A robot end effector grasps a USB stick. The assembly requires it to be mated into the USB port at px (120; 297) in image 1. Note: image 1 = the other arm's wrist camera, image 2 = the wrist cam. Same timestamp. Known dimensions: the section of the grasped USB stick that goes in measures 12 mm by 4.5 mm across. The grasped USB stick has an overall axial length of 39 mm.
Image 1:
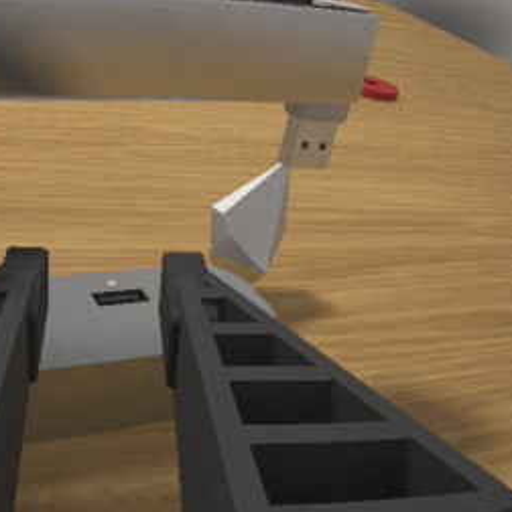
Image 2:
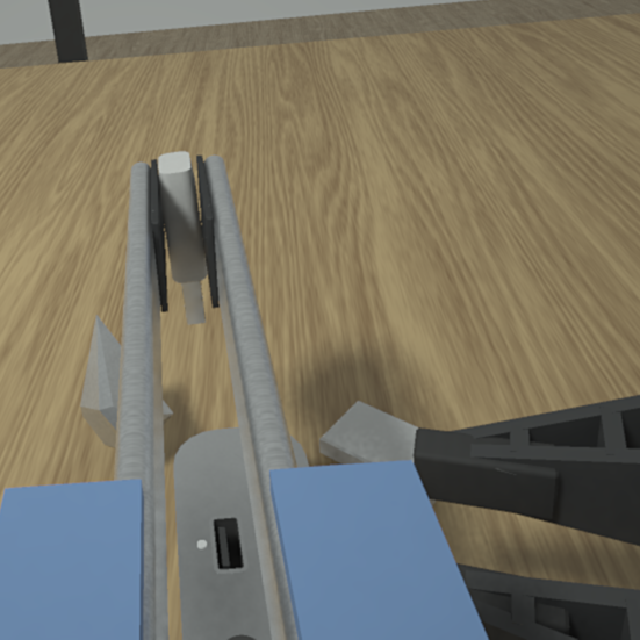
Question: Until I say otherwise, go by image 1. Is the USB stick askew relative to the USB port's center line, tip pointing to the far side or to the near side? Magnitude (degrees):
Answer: 2° to the near side

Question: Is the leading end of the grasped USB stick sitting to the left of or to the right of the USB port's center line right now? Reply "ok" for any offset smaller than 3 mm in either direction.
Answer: right

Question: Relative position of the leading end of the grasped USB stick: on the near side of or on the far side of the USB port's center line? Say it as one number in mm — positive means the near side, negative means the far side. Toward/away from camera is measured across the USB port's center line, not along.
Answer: -25.4

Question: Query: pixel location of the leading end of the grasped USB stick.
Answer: [301, 164]

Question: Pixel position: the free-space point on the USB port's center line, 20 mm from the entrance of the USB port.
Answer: [135, 218]

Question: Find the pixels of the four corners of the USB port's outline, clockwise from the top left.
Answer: [89, 293], [141, 288], [151, 301], [98, 306]

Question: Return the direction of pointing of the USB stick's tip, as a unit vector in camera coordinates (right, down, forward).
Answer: [-0.17, 0.91, 0.37]

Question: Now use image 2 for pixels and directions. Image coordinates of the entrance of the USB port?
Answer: [227, 542]

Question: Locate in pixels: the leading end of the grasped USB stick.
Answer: [195, 311]

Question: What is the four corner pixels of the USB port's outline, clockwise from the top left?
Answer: [212, 519], [236, 517], [244, 568], [218, 570]

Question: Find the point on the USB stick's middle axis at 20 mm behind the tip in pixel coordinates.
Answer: [184, 237]

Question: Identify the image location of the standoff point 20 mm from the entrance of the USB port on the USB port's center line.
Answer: [221, 472]

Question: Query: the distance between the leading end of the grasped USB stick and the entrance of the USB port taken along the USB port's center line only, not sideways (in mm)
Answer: 31.0

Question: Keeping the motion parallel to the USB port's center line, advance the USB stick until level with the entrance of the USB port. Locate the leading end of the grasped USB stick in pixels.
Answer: [205, 410]

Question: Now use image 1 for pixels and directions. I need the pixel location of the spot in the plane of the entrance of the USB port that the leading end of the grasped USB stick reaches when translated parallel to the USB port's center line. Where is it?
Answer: [269, 277]

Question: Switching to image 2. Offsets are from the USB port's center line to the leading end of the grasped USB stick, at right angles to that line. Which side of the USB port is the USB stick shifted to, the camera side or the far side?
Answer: The far side, 41.5 mm.

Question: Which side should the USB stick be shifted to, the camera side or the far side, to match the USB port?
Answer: The camera side, 41.5 mm.
